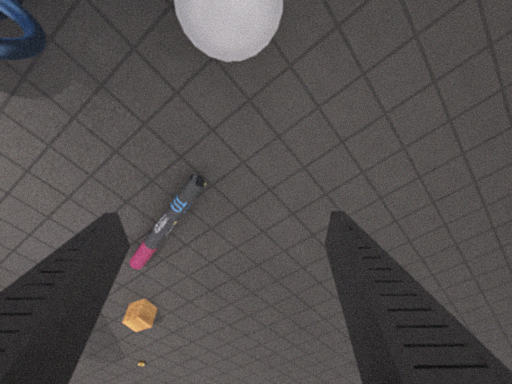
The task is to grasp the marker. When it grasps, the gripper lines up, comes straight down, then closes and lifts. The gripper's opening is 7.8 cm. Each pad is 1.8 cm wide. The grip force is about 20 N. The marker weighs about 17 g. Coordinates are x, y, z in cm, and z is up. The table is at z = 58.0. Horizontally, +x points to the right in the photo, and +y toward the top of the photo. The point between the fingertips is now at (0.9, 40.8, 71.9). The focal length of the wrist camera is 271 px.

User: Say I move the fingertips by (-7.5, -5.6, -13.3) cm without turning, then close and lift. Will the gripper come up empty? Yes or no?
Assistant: Yes

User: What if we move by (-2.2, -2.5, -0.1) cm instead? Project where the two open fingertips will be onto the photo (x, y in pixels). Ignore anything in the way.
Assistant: (91, 270) and (268, 269)

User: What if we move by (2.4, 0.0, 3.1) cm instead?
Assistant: (167, 303) and (434, 301)

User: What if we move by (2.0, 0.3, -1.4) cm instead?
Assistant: (184, 199) and (369, 198)

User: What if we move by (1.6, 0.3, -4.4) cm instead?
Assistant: (187, 166) and (340, 165)

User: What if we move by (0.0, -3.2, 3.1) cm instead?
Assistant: (116, 355) and (333, 352)

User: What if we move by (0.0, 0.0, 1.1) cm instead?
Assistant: (112, 251) and (334, 249)

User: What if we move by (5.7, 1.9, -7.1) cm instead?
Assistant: (265, 115) and (404, 115)

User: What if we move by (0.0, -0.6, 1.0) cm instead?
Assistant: (118, 260) and (331, 258)
